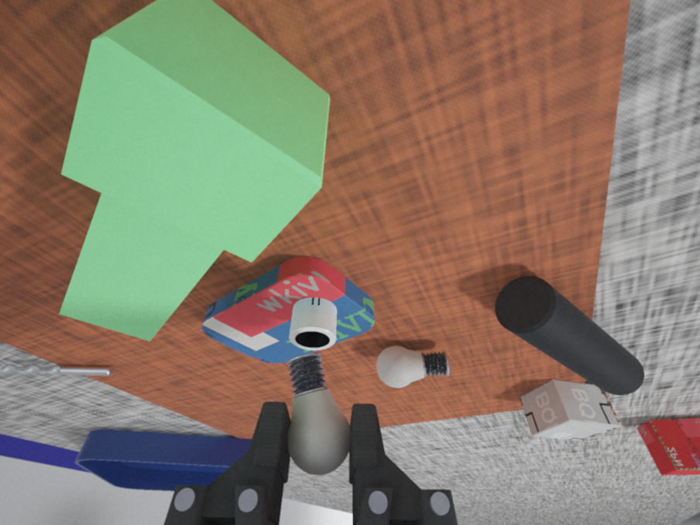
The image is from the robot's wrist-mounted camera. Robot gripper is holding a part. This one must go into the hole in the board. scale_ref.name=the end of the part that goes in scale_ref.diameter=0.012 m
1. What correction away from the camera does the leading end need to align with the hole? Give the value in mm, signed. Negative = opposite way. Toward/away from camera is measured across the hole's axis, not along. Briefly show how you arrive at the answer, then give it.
Leading end at [303, 357], hole at [312, 339]
Gap along the axis ≈ 9.2 mm
Pushed straight in, it lands at [306, 333]
Its miss has a component of 6.0 px toward the camera
Scale that way ≈ 1.35 px/mm
Offset = 6.0 / 1.35 = 4.4 mm
Final answer: +4.4
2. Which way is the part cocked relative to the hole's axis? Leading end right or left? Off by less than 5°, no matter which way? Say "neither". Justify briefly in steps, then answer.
Leading end at [303, 357]
30 mm back along its center line: [323, 455]
If it were straight, that would be at [294, 457]
The difference has a component of 29.7 px right
At about 3.41 px/mm, that's 29.7 / 3.41 = 8.7 mm
Its back end leans asin(8.7 / 30) = 17° that way, so its leading end points left
Final answer: Left
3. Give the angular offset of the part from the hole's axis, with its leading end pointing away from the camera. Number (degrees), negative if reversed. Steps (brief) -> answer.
If it were straight, the part would be seen about 65° from end-on
It's seen about 80° from end-on
Its back end leans 80 - 65 = 15° away from the camera, so its leading end points toward the camera
Final answer: -15
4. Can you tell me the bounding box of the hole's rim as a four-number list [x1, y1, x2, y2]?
[294, 330, 330, 348]
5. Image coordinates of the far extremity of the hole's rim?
[311, 348]
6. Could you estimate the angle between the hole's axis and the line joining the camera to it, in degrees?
62°
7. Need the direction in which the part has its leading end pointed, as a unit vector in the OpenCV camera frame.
[-0.25, -0.87, 0.42]
